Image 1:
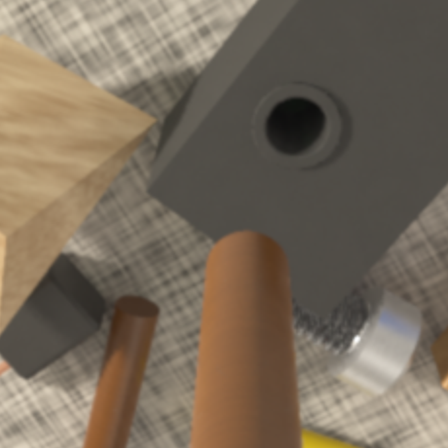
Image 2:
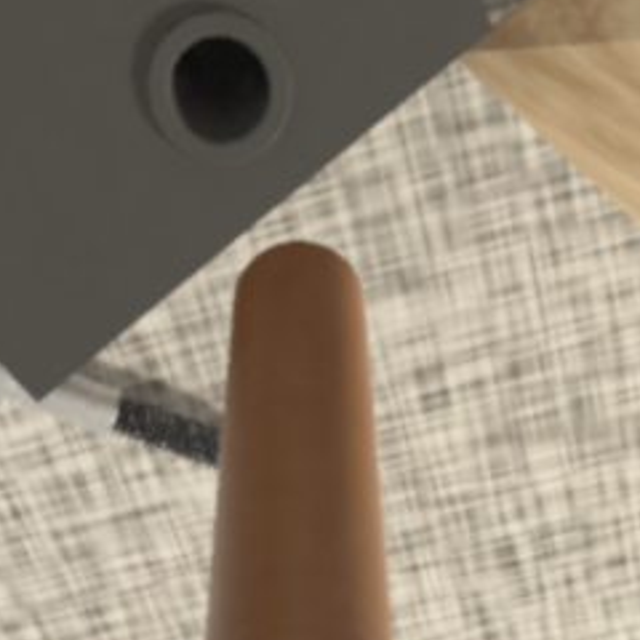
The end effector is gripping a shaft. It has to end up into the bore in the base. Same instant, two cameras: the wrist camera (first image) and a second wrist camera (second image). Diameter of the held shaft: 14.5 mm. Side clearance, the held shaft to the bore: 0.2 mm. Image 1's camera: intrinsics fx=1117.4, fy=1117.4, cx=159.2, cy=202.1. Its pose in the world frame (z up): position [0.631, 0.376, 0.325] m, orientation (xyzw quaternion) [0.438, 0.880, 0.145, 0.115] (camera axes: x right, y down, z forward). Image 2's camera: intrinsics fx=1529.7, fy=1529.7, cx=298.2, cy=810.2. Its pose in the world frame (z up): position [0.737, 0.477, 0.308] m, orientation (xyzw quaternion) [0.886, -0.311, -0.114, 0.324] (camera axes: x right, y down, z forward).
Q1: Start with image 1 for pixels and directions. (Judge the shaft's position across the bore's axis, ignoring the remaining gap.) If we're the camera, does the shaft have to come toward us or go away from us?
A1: toward us
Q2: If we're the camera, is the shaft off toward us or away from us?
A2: away from us
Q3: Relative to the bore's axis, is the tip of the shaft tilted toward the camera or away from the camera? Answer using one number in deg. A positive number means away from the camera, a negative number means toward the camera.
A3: 0
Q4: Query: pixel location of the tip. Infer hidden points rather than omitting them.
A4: [247, 269]
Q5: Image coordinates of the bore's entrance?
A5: [297, 127]
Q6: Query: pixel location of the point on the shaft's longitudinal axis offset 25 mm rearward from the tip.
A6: [247, 335]
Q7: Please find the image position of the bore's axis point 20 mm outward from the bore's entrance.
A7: [300, 153]
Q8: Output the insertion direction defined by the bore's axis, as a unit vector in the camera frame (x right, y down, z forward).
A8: [0.08, -0.36, 0.93]
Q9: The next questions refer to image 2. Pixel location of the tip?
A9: [298, 306]
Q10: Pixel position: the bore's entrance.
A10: [219, 90]
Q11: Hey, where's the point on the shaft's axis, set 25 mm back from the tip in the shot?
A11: [298, 407]
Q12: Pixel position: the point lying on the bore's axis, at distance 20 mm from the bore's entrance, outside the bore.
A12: [213, 131]
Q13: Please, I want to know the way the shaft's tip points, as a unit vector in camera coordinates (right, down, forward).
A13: [0.00, -0.64, 0.76]
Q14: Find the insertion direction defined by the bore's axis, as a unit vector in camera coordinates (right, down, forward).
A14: [0.00, -0.64, 0.76]
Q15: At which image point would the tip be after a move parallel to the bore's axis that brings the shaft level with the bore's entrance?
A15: [298, 97]
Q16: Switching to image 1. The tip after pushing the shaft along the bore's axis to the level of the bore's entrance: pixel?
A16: [248, 134]
